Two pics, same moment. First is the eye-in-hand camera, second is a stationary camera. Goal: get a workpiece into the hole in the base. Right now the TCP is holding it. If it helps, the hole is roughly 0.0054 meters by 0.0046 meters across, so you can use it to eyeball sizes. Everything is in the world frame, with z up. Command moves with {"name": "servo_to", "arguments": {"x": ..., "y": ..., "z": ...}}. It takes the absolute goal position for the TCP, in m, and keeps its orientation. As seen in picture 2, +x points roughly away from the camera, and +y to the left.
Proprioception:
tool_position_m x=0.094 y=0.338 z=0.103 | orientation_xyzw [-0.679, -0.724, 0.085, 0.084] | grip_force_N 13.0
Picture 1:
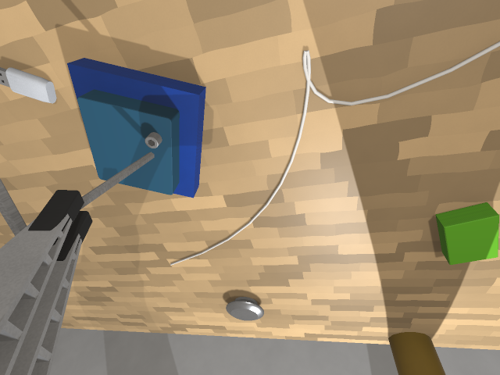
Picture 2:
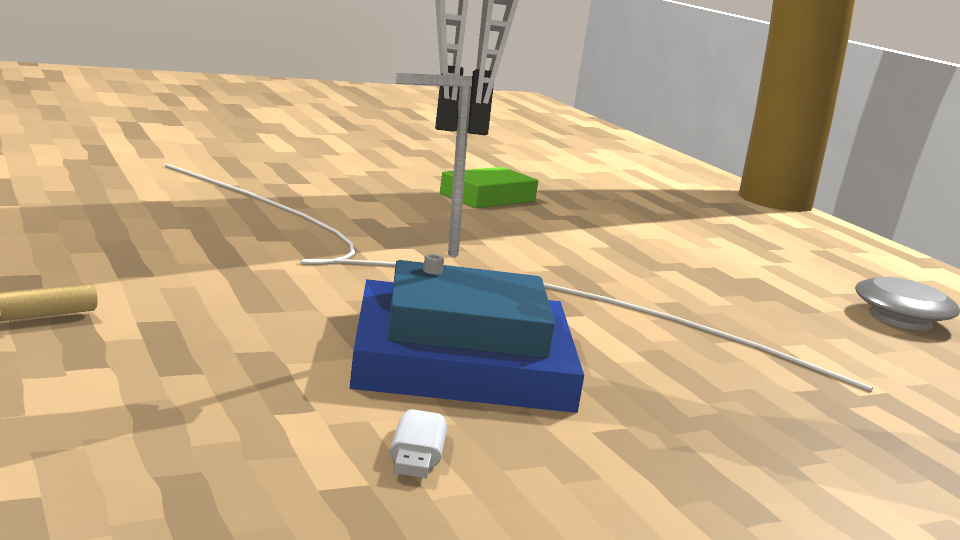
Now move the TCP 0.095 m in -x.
{"name": "servo_to", "arguments": {"x": -0.001, "y": 0.338, "z": 0.103}}
